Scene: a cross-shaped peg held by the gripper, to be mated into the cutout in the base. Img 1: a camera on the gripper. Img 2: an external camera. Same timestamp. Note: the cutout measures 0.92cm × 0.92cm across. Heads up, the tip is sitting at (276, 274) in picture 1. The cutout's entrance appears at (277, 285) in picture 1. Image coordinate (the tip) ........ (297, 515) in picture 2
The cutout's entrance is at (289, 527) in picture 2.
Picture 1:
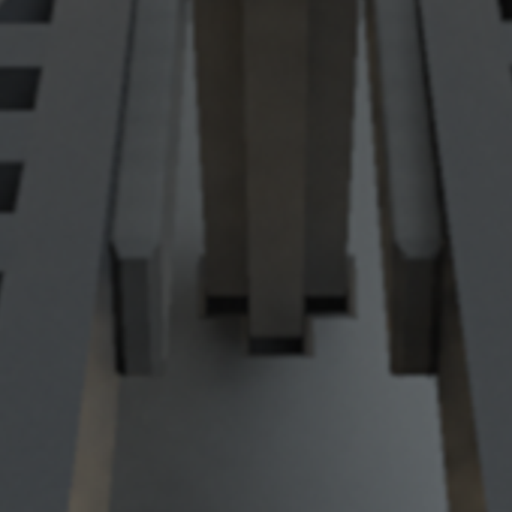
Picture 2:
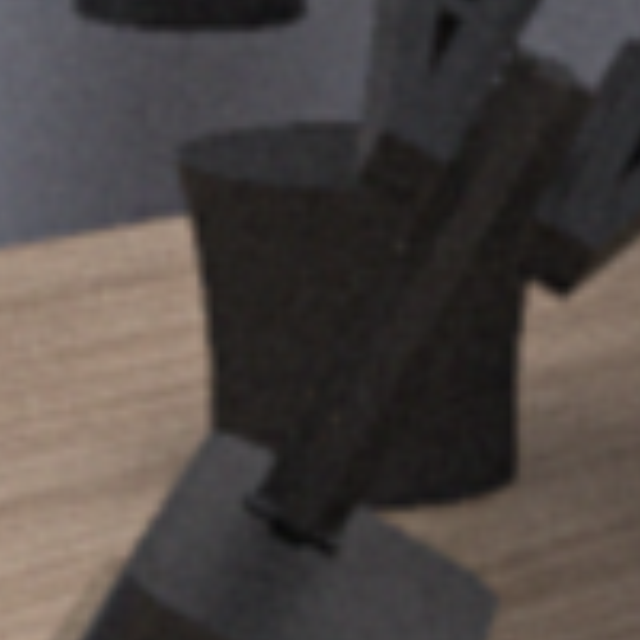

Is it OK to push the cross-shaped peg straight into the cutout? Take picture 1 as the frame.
Yes. It's lined up and straight, so guide it straight in.

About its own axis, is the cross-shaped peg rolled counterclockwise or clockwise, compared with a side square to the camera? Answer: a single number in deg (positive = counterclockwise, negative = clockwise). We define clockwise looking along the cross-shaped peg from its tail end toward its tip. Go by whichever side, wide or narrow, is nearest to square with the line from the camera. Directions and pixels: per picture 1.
0
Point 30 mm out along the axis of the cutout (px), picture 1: (276, 12)
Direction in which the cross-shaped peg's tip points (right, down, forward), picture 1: [0.02, 0.65, 0.76]
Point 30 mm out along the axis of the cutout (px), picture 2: (450, 253)
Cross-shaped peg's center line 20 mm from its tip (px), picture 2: (404, 333)
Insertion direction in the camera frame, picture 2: [-0.51, 0.85, 0.12]
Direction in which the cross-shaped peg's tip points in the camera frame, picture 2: [-0.51, 0.85, 0.12]
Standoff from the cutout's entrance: 1.4 mm
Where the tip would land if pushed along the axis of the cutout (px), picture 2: (289, 527)
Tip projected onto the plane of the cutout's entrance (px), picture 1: (276, 284)
